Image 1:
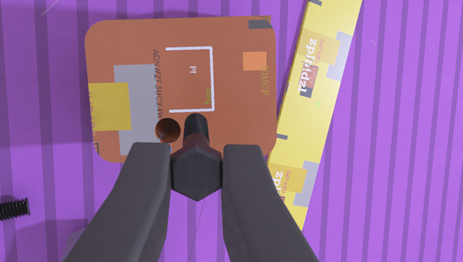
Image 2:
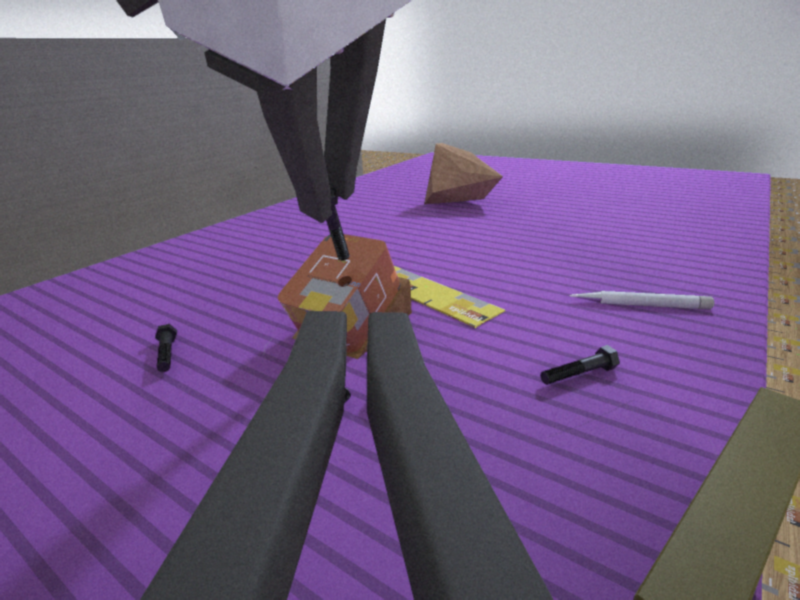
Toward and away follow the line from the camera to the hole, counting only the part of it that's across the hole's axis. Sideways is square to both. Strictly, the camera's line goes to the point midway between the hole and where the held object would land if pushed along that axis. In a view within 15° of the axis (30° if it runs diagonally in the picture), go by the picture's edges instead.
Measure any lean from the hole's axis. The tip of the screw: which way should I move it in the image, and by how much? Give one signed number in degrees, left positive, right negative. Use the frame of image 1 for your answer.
-3°
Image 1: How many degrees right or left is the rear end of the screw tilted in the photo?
3° right.
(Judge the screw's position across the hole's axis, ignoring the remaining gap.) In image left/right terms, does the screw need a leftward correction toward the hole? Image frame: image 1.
Yes
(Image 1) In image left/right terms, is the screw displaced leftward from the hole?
No
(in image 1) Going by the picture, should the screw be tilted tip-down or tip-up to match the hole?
tip-down
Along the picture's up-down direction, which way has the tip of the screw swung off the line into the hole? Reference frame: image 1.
Upward
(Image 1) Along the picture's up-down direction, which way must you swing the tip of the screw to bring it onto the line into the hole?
Downward
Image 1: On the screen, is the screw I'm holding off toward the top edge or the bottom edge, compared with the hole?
top
